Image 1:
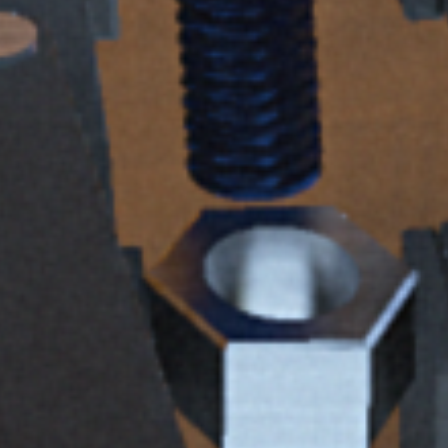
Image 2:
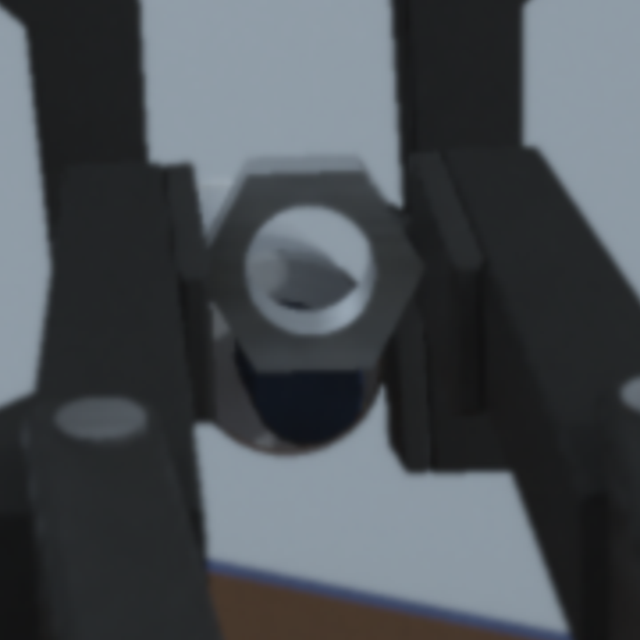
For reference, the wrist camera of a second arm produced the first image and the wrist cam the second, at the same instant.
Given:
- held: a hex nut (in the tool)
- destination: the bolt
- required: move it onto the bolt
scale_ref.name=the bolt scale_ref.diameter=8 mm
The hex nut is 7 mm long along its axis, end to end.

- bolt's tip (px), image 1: (255, 172)
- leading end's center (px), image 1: (282, 271)
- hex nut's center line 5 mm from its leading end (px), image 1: (280, 350)
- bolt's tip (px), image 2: (308, 388)
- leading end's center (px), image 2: (306, 250)
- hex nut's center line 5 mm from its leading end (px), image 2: (309, 265)
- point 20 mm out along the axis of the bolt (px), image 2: (336, 432)
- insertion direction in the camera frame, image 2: [0.04, 0.11, 0.99]
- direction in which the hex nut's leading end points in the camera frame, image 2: [0.09, -0.01, 1.00]
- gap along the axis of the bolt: 1 mm
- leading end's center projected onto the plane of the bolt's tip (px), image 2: (304, 248)
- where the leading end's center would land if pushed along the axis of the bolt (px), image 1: (280, 251)
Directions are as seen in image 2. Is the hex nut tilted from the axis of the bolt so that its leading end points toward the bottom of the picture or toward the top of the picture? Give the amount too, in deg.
6.7° up
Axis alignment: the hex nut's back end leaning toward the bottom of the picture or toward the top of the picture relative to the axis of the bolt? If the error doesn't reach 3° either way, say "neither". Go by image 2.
down
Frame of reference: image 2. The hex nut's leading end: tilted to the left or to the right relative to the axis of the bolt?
right
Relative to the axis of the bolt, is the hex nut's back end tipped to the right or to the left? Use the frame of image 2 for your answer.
left
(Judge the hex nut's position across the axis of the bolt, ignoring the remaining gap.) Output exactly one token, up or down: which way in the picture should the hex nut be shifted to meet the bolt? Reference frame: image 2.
down
